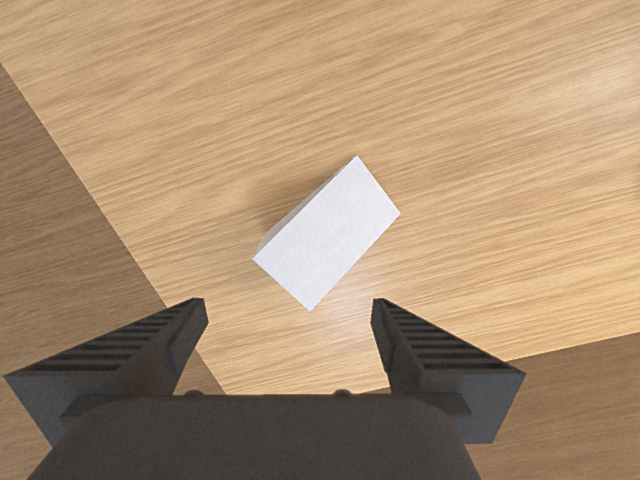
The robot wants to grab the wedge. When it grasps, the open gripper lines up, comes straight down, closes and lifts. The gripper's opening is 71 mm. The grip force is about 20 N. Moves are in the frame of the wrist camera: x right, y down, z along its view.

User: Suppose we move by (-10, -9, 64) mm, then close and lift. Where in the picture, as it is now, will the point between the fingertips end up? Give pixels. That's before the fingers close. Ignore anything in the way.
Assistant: (286, 271)

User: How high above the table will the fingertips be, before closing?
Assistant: 32 mm

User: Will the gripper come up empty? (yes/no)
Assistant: yes
